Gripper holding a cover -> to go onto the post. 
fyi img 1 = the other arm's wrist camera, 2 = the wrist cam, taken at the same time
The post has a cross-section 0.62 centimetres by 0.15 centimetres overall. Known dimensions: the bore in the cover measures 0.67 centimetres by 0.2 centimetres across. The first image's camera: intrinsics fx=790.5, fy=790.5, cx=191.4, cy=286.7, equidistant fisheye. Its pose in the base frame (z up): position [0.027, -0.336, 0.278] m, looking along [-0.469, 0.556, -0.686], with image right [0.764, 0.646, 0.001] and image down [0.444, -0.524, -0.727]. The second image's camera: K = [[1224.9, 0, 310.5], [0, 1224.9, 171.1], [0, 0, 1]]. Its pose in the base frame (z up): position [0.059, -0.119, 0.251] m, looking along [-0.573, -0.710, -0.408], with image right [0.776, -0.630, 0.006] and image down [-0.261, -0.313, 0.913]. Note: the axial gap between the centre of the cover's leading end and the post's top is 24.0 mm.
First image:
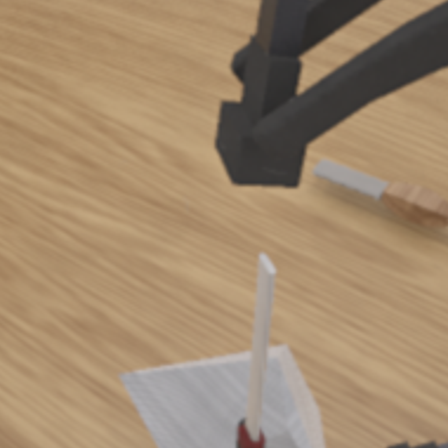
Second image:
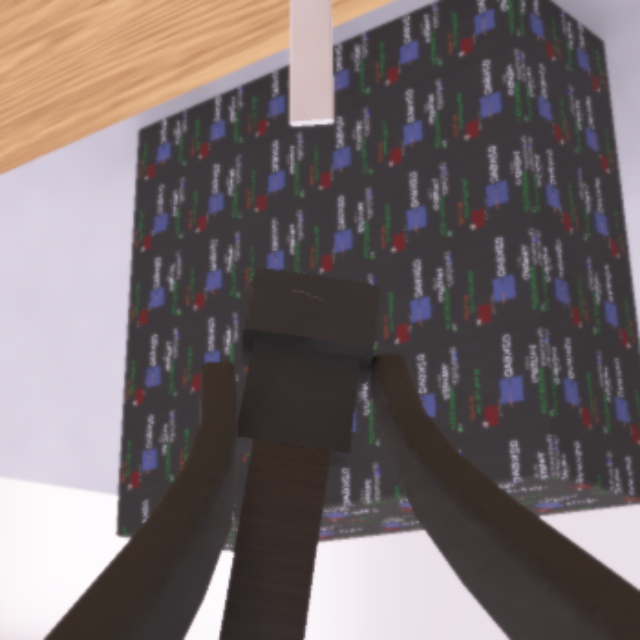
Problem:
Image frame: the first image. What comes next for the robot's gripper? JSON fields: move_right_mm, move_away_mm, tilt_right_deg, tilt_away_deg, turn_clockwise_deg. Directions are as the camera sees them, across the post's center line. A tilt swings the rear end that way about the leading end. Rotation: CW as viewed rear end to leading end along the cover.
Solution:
{"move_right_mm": 3.7, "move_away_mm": 1.5, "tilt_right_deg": -6, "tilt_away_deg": -11, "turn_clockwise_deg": -11}
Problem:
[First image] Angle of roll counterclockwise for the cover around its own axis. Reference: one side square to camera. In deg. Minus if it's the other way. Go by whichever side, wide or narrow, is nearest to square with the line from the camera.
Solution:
17
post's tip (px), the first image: (267, 263)
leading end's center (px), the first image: (254, 166)
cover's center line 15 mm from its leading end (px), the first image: (269, 86)
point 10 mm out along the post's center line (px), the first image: (270, 224)
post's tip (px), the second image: (311, 122)
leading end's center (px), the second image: (315, 296)
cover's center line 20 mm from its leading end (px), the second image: (293, 437)
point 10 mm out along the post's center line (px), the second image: (312, 188)
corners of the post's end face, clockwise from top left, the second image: (289, 121), (332, 118), (334, 123), (291, 126)
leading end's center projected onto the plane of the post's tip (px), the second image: (314, 134)
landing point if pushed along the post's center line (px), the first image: (248, 267)
